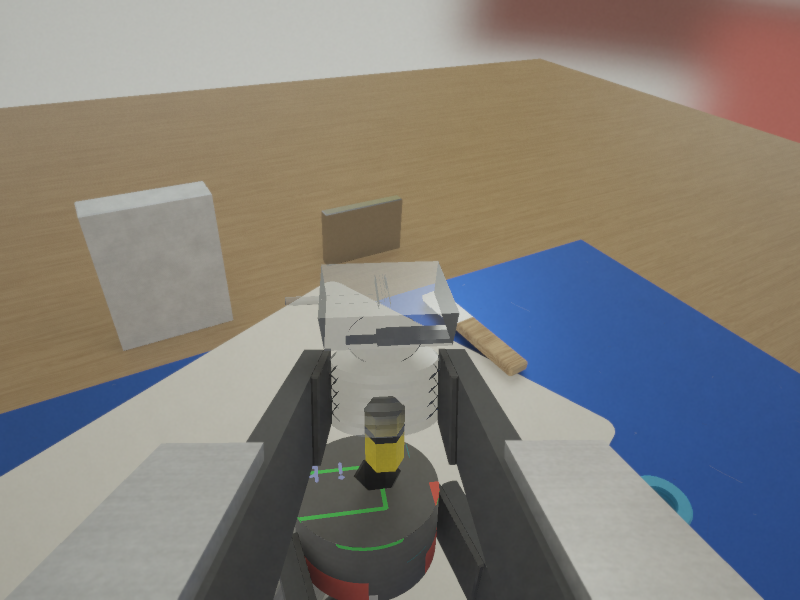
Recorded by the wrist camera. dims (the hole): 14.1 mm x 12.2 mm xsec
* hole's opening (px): (377, 473)
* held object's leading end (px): (384, 460)
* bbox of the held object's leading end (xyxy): [367, 448, 402, 472]
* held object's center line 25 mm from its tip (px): (384, 395)
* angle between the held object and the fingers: 71°
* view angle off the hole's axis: 45°
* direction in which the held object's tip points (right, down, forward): [-0.01, 0.88, 0.47]
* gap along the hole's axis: 5.7 mm
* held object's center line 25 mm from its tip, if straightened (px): (384, 395)
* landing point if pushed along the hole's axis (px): (384, 473)
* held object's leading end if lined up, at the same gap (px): (377, 460)

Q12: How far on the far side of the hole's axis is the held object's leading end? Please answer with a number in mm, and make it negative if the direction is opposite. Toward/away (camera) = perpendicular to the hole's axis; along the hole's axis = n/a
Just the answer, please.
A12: -0.1

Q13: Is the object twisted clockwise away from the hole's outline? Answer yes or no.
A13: Yes

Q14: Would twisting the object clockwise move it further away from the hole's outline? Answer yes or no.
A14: Yes
